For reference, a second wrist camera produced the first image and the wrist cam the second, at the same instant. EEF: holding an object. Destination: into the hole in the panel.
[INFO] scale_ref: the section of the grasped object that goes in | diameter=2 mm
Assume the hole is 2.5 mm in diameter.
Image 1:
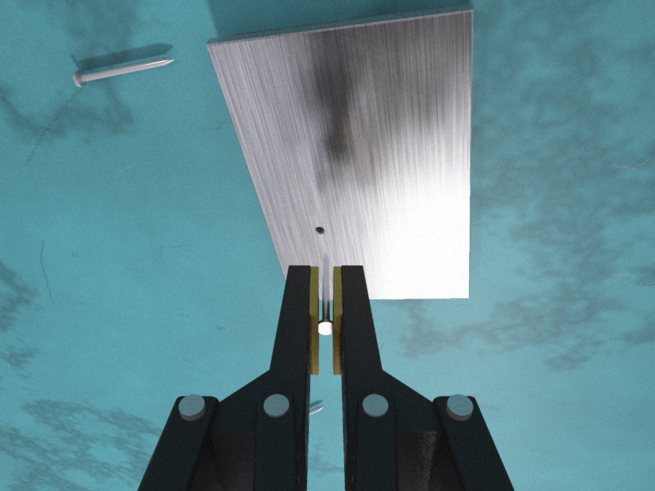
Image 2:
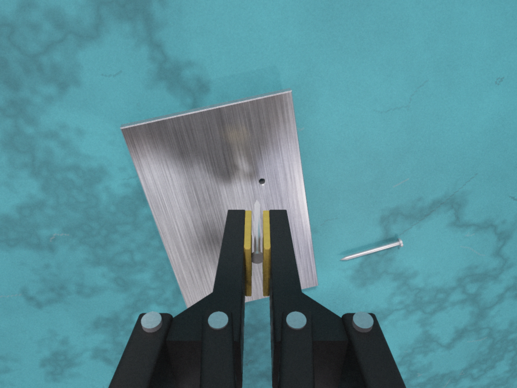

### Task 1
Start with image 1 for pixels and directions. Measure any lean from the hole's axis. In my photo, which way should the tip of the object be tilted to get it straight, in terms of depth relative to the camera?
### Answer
Toward the camera
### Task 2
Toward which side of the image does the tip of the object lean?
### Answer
Left
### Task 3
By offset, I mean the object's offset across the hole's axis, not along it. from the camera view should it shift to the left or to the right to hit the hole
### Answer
to the left
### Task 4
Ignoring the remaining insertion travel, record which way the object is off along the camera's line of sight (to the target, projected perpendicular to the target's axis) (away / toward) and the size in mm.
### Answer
Toward, 1.9 mm
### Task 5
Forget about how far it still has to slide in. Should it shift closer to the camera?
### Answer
No
